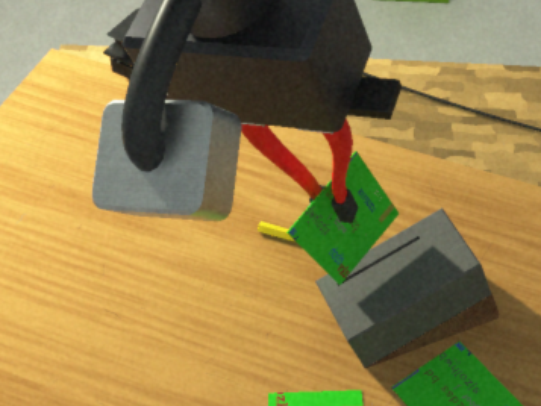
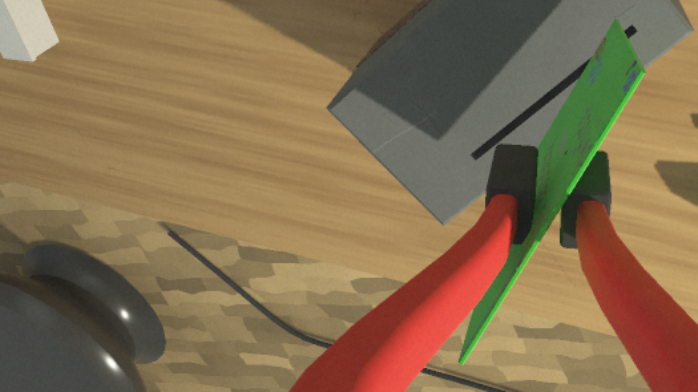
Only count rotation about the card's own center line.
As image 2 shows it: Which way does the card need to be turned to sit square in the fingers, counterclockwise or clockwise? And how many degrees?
26 deg counterclockwise
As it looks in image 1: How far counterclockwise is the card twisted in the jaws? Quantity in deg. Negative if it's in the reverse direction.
-26
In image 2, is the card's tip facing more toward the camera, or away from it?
away
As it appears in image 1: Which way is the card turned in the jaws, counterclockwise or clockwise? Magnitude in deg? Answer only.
26 deg clockwise
